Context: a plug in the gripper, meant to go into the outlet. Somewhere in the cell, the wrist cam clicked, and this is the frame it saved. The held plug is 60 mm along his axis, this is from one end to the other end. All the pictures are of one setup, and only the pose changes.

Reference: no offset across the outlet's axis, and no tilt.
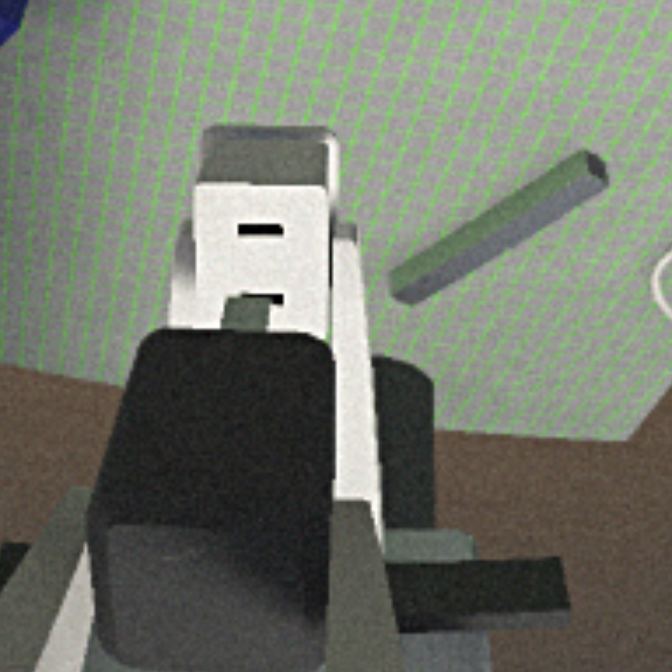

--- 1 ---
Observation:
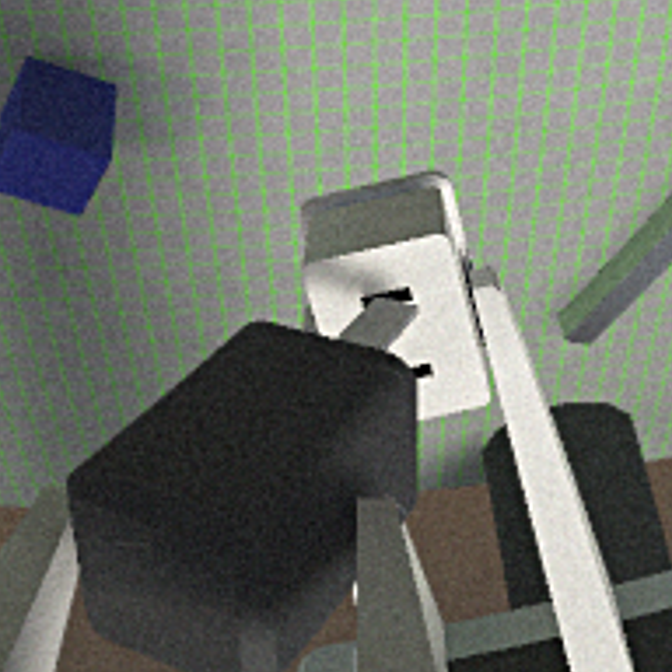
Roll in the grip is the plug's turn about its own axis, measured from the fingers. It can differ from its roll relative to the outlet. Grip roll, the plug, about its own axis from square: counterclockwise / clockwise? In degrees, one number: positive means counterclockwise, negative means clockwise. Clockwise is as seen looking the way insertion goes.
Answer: 2

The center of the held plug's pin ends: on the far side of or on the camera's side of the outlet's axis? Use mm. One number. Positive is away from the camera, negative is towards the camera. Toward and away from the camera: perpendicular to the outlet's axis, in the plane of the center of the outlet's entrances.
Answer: -0.2

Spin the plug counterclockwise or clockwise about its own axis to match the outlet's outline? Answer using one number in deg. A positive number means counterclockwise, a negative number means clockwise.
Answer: 15

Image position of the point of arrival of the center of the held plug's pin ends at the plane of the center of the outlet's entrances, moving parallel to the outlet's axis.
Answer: (398, 335)
